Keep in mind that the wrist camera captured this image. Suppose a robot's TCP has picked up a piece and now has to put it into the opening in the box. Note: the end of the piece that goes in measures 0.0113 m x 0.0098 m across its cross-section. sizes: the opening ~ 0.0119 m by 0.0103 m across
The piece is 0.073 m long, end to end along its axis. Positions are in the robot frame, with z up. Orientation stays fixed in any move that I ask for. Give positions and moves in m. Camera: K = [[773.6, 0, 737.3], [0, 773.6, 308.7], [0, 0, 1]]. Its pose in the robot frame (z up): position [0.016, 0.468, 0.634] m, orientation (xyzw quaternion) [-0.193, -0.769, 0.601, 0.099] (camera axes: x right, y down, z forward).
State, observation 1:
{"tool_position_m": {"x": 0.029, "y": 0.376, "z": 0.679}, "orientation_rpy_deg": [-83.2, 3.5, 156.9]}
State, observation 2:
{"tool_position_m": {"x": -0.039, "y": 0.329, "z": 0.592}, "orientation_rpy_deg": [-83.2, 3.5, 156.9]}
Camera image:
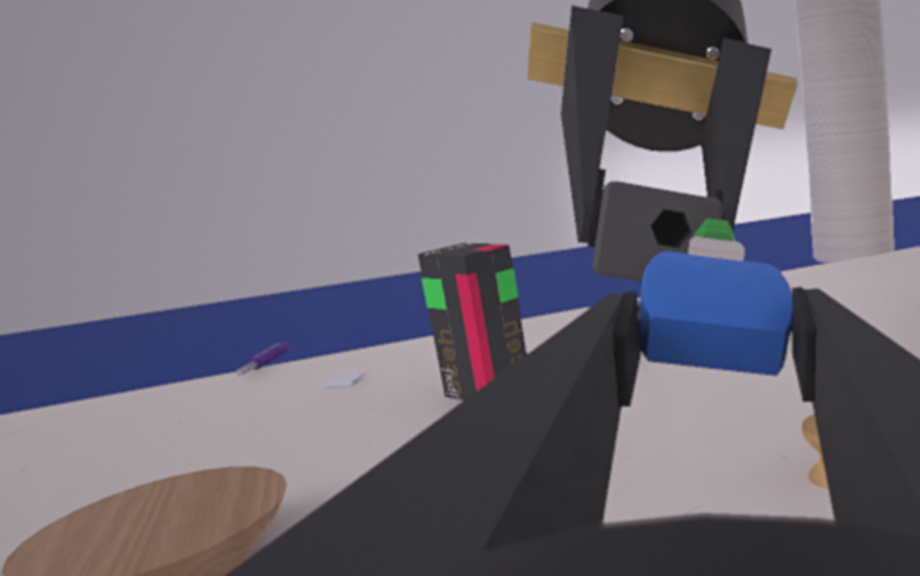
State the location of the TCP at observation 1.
{"x": 0.029, "y": 0.376, "z": 0.679}
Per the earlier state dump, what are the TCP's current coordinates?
{"x": -0.039, "y": 0.329, "z": 0.592}
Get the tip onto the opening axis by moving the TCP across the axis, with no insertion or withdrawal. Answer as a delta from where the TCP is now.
{"x": 0.011, "y": -0.003, "z": 0.003}
